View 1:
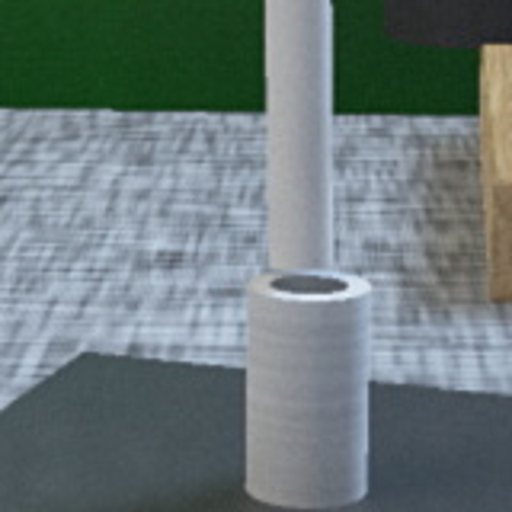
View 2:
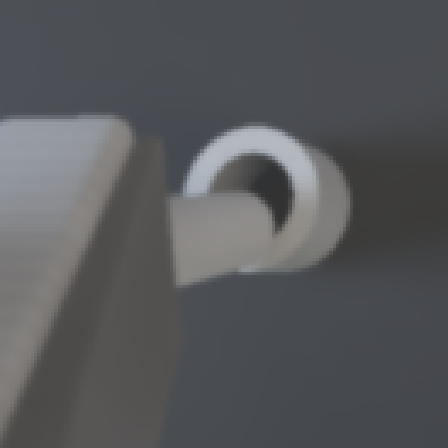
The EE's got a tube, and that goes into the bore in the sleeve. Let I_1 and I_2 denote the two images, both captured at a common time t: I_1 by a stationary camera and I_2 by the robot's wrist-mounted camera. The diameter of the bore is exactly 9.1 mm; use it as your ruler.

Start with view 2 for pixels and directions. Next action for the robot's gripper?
Swing the tube's rear end 3.2° toward the top of the picture, pivoting on its tip. Move the tube 0.8 mm right and 3.1 mm toward the top of the picture. Then slide it straight in.
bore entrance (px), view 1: (309, 285)
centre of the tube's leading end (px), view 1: (300, 264)
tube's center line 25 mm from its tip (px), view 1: (298, 47)
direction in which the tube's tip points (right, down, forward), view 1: [0.02, 0.99, 0.14]
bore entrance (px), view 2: (250, 198)
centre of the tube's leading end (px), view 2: (237, 230)
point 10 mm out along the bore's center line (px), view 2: (230, 193)
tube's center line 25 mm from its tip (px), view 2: (176, 240)
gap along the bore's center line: 1.6 mm
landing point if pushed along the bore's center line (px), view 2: (240, 230)
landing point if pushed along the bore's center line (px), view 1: (300, 278)
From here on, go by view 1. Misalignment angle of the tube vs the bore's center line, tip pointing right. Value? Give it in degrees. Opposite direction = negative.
1.5
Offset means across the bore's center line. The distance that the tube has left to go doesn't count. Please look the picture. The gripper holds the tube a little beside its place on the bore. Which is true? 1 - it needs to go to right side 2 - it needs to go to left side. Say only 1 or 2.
1
